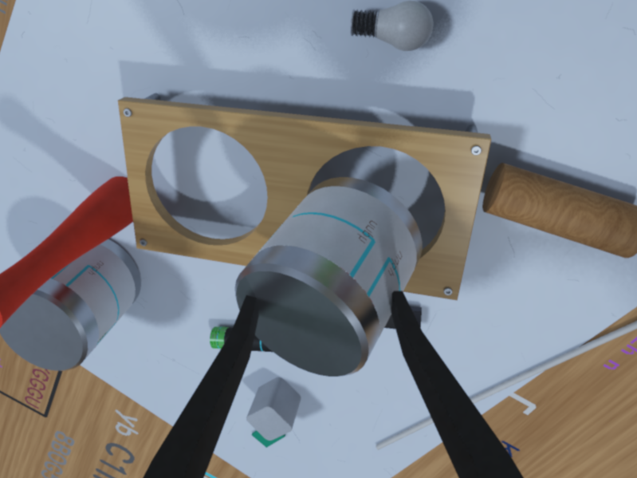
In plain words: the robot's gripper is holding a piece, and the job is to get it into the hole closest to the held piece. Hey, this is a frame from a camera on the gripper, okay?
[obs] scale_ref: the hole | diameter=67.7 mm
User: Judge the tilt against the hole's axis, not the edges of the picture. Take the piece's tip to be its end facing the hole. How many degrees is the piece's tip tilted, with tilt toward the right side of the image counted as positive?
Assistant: 14°
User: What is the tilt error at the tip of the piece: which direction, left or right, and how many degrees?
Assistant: Right, 14°
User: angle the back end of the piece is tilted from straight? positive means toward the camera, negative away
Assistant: -15°
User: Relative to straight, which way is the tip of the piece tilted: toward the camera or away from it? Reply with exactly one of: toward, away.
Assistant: toward
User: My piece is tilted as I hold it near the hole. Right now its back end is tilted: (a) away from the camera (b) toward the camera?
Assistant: a
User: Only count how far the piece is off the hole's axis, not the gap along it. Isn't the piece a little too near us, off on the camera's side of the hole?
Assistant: No
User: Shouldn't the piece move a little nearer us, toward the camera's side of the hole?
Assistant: Yes
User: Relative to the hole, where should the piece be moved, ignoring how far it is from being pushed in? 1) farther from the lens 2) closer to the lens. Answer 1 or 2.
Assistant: 2
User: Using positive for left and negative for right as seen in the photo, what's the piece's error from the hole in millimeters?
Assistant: +3.5 mm
